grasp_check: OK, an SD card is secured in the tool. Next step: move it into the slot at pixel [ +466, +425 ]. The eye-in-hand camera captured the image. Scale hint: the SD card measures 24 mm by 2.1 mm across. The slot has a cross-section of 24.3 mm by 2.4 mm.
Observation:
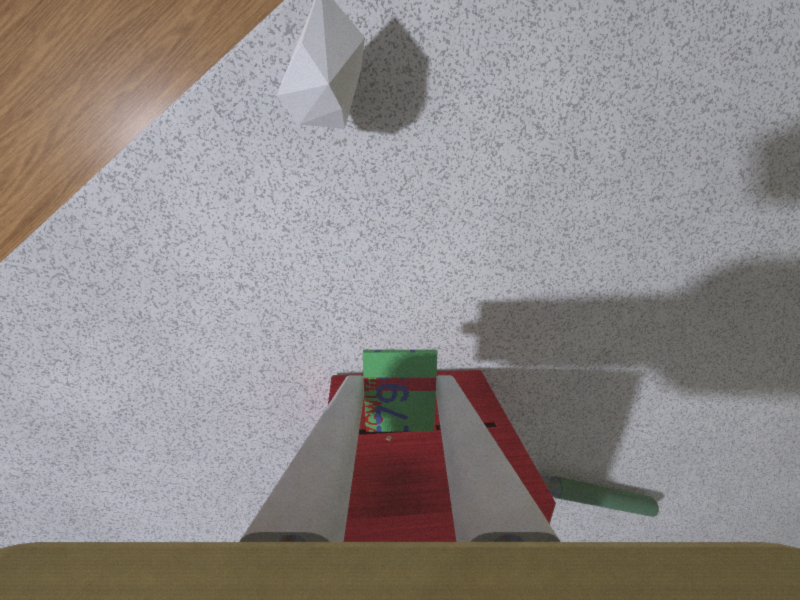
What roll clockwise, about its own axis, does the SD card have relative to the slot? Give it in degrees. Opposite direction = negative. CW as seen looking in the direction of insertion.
6

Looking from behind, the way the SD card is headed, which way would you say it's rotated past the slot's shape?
Clockwise.

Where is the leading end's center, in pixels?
x=400, y=429

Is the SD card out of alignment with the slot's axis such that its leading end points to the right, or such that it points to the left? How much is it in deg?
2° right

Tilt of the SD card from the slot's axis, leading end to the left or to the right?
Right

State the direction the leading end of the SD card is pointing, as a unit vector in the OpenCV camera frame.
[0.00, 0.93, 0.37]

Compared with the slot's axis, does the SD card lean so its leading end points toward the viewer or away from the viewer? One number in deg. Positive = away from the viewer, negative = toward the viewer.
-1

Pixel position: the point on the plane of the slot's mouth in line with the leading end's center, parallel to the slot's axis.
x=399, y=447

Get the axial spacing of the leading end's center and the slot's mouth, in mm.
8.2

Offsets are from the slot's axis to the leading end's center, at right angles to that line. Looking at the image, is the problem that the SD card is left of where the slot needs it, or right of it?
It's left of it.

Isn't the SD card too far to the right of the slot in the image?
No

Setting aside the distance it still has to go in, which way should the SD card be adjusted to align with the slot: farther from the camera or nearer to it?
Farther

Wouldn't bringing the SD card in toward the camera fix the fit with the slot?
No

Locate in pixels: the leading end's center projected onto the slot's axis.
x=468, y=409

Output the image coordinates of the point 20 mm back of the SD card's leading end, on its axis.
x=400, y=382
